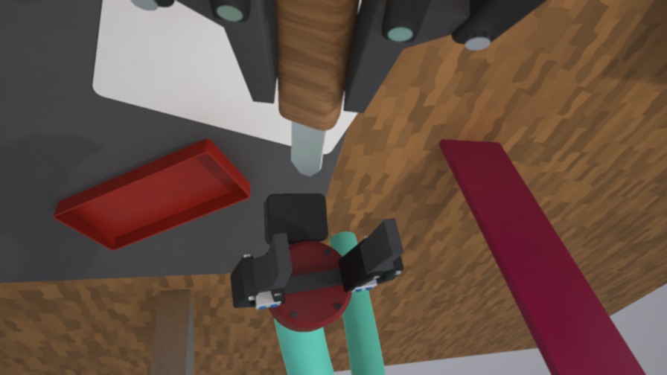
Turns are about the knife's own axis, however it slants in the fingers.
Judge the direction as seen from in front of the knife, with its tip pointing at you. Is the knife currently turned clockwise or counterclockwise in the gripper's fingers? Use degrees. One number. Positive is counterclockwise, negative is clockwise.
+17

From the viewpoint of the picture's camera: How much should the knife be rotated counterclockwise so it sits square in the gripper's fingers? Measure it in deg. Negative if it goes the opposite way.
+17

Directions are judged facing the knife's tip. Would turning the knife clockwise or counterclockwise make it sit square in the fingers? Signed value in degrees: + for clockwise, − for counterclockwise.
+17

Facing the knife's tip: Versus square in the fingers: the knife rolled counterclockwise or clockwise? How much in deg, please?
Counterclockwise, 17 degrees
